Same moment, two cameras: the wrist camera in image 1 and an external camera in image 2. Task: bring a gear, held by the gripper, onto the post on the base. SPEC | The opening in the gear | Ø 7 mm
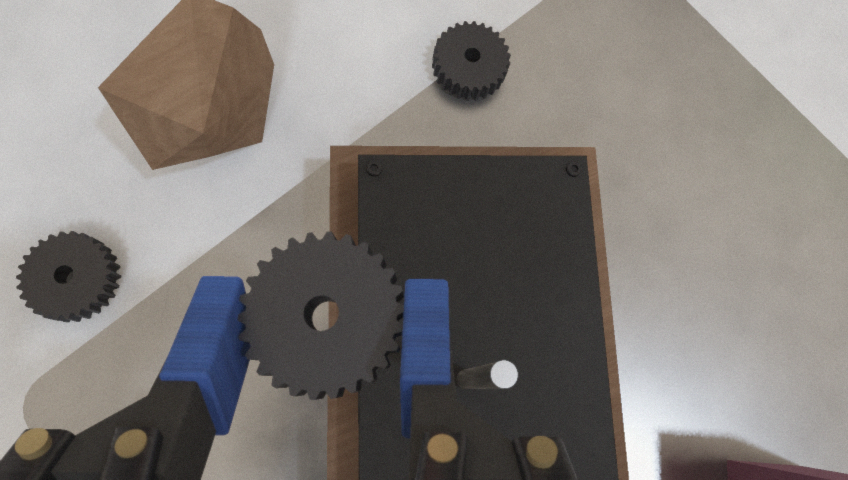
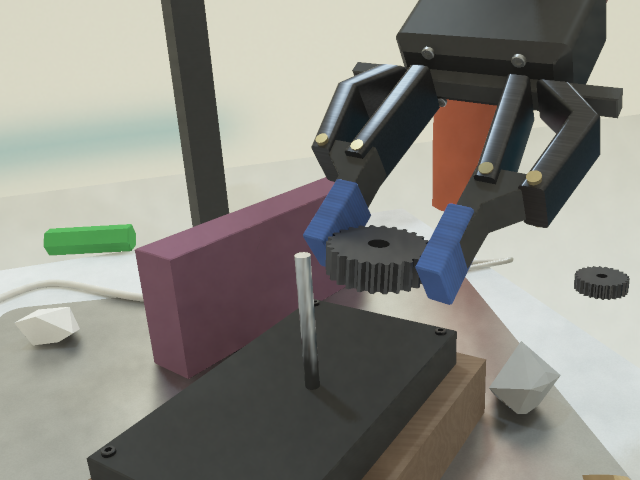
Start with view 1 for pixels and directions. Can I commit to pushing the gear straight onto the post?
Not yet. Tilt the gear's rear end 5° right, pivoting on its leading end. Move the gear 38.7 mm right and 11.5 mm down in the image. Then guide it straight on.
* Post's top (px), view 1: [504, 374]
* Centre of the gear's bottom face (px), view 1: [328, 317]
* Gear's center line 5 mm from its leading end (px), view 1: [324, 315]
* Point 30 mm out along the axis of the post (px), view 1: [540, 369]
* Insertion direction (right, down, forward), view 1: [-0.08, 0.24, 0.97]
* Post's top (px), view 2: [302, 255]
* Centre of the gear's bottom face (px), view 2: [377, 271]
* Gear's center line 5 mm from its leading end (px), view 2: [377, 257]
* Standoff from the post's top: 5.2 mm
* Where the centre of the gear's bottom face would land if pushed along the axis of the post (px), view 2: [377, 286]
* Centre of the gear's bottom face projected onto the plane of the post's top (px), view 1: [330, 320]
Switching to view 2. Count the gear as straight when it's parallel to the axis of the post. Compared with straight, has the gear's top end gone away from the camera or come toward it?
Toward
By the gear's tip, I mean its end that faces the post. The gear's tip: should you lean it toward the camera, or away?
toward
